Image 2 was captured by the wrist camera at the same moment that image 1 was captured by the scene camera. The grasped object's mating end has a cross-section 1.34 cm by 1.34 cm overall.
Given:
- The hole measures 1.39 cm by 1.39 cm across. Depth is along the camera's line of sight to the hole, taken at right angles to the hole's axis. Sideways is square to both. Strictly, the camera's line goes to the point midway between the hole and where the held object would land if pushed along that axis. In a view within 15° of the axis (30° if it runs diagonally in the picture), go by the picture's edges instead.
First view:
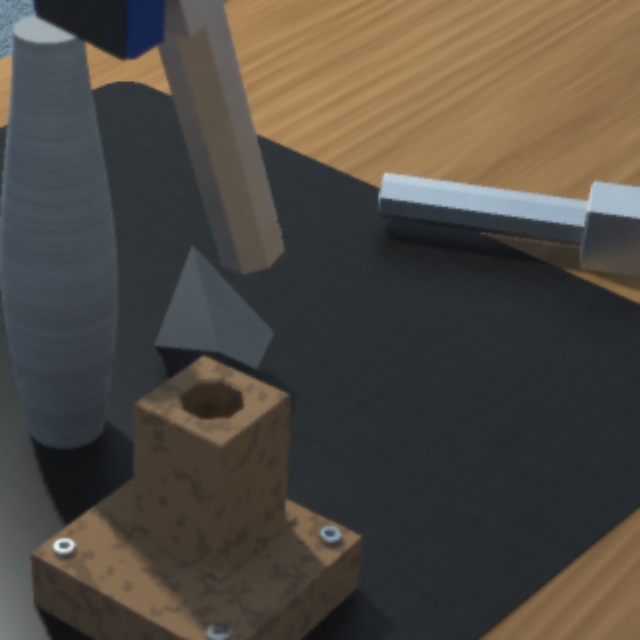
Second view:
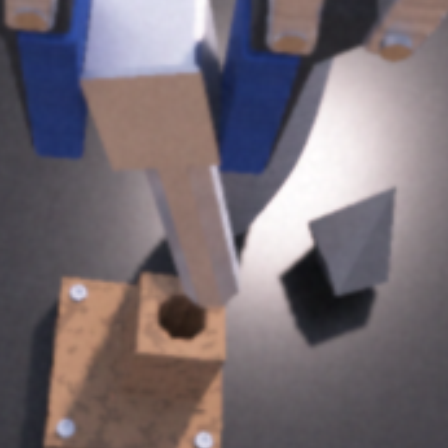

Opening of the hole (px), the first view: (212, 398)
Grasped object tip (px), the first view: (251, 250)
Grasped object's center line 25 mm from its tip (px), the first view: (227, 161)
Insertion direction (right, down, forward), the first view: [-0.02, 0.80, 0.59]
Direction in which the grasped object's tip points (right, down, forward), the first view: [0.20, 0.62, 0.76]
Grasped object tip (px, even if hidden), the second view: (212, 283)
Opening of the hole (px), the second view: (182, 316)
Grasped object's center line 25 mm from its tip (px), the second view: (198, 232)
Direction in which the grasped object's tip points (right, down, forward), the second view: [0.16, 0.49, 0.86]
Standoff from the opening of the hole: 41.7 mm
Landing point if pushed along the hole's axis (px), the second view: (181, 347)
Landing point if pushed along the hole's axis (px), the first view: (246, 414)
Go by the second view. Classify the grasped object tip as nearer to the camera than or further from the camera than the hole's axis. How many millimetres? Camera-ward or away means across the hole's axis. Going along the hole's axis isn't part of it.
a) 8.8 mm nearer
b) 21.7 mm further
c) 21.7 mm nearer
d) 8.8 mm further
a
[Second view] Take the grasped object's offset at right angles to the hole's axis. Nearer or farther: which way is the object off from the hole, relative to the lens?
Nearer
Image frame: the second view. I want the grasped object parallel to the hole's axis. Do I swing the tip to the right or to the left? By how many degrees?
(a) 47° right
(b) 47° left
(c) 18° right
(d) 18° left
d
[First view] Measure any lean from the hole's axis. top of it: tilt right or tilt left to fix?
right
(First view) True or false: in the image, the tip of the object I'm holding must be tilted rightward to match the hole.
False
